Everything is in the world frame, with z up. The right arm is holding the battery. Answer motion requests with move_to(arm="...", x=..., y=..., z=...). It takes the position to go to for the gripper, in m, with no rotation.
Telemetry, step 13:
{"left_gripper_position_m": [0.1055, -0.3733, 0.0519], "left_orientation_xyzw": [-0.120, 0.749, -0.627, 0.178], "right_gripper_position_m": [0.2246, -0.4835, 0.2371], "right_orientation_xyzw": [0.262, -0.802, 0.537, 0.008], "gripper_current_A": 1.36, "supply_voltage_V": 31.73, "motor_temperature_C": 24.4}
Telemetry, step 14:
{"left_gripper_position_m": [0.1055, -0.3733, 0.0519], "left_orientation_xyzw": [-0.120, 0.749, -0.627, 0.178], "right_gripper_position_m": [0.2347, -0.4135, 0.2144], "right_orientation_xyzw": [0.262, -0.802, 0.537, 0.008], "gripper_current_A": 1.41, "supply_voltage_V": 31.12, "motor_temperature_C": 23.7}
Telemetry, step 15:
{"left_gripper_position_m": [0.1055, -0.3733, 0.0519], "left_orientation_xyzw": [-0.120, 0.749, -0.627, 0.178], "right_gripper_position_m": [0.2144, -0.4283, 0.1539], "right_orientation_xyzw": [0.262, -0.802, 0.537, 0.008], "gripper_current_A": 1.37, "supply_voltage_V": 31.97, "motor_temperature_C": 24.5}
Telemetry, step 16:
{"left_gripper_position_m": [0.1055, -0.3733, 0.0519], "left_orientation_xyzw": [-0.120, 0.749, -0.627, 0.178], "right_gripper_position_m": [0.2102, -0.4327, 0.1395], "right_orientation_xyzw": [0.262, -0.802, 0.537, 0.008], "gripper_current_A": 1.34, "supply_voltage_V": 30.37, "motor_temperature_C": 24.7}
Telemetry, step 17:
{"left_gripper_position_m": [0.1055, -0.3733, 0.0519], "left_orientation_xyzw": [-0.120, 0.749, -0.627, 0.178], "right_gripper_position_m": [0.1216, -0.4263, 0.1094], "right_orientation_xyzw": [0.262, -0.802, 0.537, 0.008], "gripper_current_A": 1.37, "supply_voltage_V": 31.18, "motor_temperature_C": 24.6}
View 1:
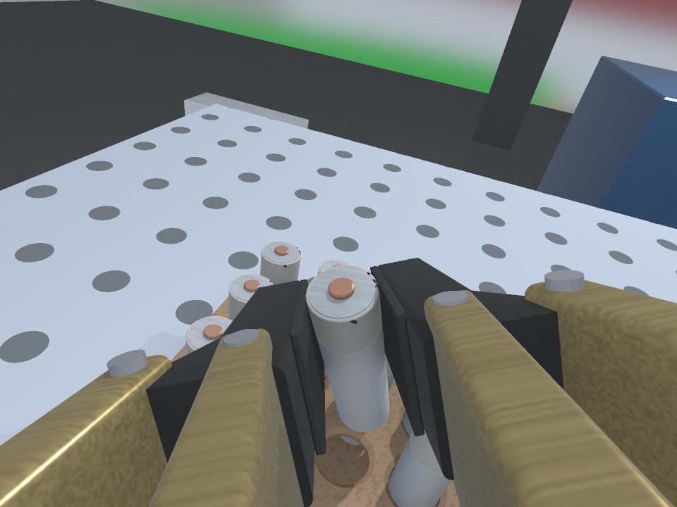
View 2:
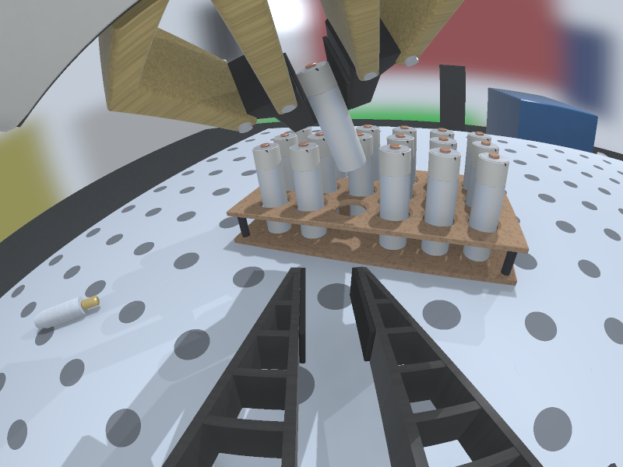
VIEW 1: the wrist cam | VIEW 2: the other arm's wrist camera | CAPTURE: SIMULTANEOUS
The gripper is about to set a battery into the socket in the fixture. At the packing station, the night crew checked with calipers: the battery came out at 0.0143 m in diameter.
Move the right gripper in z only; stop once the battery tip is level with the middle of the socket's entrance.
move_to(arm="right", x=0.1216, y=-0.4263, z=0.0875)
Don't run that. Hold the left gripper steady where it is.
move_to(arm="left", x=0.1055, y=-0.3733, z=0.0519)
